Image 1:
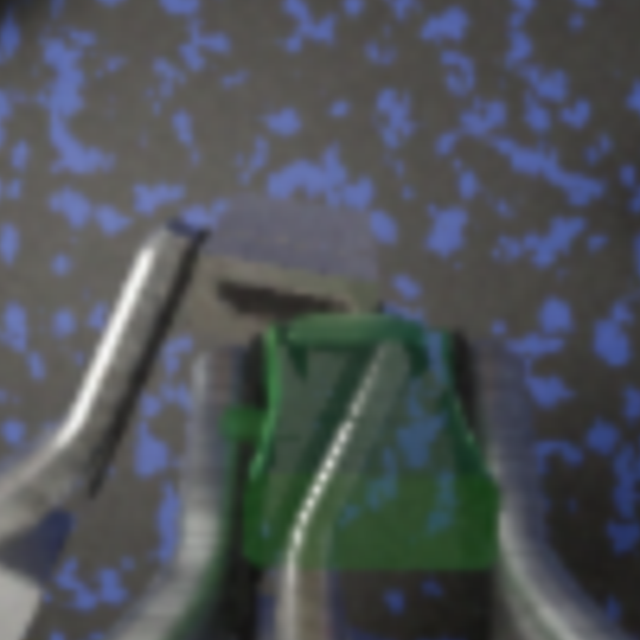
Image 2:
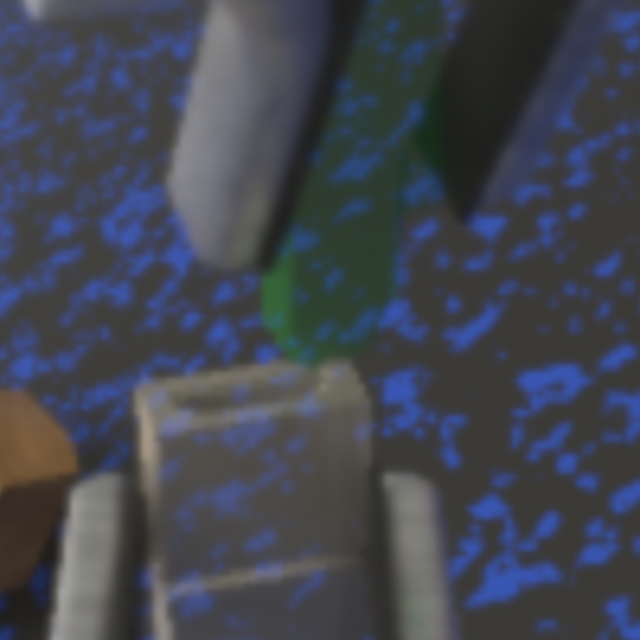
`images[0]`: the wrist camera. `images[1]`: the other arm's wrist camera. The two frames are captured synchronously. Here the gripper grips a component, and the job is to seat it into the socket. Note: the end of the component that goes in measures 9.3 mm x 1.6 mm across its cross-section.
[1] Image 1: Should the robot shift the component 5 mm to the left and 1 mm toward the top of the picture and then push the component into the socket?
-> No. Swing the component's rear end 3 degrees toward the top of the picture, pivoting on its tip. Turn it 8 degrees clockwise, as seen from its rear end. Then make that move, and slide it straight in.
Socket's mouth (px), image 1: (282, 306)
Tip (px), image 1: (354, 319)
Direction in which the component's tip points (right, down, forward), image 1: [0.00, 0.01, 1.00]
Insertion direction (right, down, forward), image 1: [0.01, 0.05, 1.00]
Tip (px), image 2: (334, 357)
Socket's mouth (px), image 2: (252, 392)
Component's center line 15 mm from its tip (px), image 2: (342, 146)
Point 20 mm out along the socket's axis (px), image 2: (244, 99)
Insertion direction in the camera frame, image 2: [0.02, 0.93, 0.37]
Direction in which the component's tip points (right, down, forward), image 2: [-0.01, 0.91, 0.41]
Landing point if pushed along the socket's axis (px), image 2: (334, 377)
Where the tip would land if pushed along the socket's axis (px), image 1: (354, 316)
